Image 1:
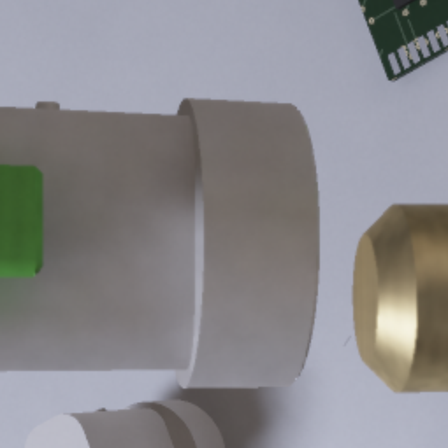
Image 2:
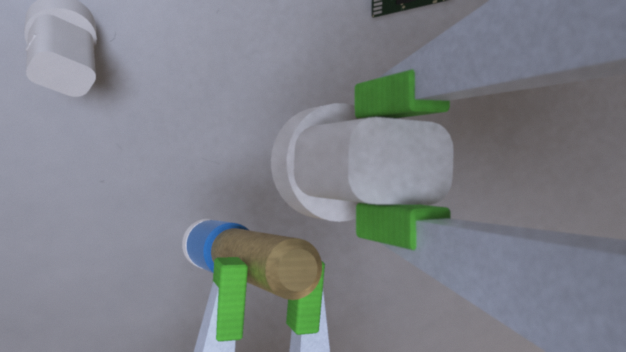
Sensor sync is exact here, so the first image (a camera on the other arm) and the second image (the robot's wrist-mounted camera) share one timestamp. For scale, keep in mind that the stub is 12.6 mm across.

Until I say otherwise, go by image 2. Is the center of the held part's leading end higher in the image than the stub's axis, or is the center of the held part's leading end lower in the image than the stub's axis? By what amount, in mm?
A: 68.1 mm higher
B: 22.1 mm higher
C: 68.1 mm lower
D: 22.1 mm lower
B

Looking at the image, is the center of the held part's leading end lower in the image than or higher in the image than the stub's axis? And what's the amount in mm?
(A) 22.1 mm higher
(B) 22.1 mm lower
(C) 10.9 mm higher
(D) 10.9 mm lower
A

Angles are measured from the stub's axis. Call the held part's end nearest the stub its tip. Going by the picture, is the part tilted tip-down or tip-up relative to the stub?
tip-up

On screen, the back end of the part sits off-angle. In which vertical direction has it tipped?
Down

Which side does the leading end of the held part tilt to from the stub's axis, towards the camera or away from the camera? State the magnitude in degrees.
Towards, 1.1 degrees

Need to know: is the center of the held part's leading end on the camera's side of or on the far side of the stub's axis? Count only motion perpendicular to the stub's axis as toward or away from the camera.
Far side

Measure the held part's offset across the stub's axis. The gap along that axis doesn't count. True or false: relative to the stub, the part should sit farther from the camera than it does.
False
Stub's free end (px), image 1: [364, 298]
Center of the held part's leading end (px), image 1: [289, 246]
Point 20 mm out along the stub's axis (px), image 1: [48, 301]
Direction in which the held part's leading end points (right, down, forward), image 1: [0.95, 0.00, 0.32]
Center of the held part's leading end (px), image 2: [322, 162]
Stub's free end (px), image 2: [298, 270]
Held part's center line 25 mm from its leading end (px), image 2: [387, 162]
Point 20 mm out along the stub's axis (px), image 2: [342, 283]
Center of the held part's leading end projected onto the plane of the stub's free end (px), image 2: [318, 163]
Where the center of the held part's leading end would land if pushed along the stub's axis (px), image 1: [310, 246]
